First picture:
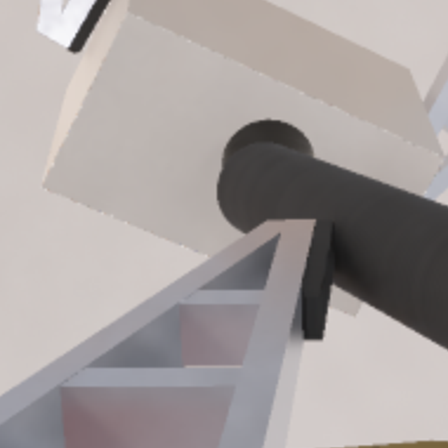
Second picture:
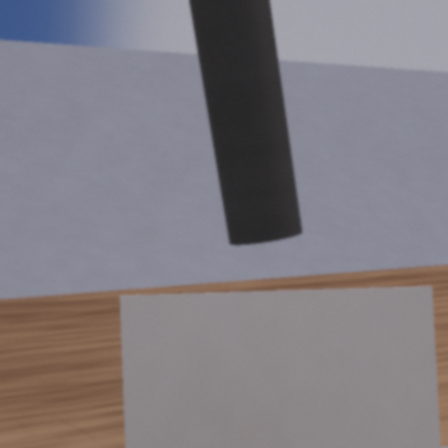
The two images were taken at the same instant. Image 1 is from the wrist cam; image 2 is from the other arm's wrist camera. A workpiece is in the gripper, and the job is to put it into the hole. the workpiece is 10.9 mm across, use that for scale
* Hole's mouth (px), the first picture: (268, 162)
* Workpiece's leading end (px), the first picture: (262, 189)
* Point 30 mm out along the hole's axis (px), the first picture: (280, 272)
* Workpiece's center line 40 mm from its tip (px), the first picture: (397, 251)
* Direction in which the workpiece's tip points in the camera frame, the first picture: [-0.43, -0.11, 0.90]
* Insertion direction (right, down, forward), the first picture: [-0.16, -0.36, 0.92]
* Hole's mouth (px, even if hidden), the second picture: (260, 303)
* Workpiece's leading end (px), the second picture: (266, 238)
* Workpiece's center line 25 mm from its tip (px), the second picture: (238, 56)
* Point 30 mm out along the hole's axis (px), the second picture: (251, 101)
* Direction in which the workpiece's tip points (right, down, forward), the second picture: [0.15, 0.94, 0.30]
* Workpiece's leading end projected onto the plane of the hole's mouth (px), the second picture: (268, 303)
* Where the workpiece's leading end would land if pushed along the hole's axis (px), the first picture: (259, 158)
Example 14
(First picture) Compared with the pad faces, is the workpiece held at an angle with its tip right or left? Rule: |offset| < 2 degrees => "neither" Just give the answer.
Left
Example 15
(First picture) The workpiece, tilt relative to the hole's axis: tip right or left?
Left
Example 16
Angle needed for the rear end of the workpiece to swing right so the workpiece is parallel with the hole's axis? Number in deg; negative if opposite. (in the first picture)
-17
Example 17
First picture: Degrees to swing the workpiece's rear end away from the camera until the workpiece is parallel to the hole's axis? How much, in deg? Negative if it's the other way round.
+13
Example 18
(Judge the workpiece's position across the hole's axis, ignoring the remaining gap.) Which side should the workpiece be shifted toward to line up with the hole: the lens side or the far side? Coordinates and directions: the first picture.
the far side
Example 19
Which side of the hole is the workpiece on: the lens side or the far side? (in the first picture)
the lens side
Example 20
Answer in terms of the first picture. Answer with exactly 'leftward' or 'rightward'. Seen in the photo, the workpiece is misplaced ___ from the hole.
leftward
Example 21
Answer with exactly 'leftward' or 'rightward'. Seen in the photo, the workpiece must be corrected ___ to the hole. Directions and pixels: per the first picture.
rightward
